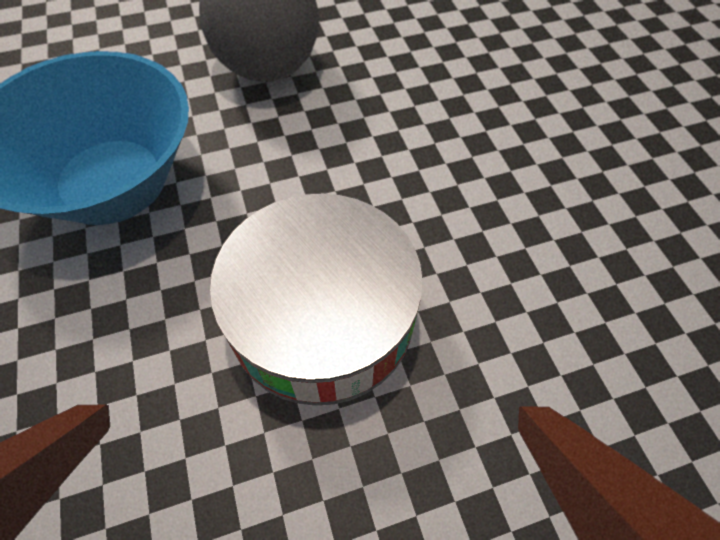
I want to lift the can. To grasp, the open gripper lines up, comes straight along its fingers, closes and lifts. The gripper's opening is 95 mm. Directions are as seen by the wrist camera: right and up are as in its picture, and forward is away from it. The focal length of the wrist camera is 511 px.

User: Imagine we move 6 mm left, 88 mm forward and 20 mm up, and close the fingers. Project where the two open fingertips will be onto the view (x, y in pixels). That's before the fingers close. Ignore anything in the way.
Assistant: [200, 303] and [435, 304]

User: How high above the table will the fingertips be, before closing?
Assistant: 29 mm

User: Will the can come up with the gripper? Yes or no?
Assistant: Yes

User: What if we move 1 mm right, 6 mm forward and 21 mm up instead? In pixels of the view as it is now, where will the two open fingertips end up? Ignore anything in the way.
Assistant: [125, 322] and [514, 324]
